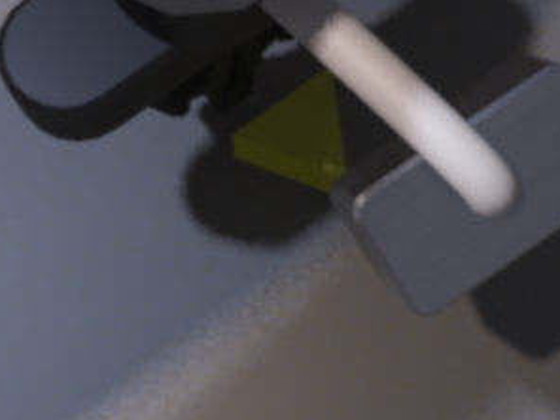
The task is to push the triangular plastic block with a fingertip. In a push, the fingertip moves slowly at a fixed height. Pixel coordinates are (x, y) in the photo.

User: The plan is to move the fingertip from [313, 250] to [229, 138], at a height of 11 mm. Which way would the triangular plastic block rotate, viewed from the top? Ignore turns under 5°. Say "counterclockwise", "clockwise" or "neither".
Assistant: clockwise
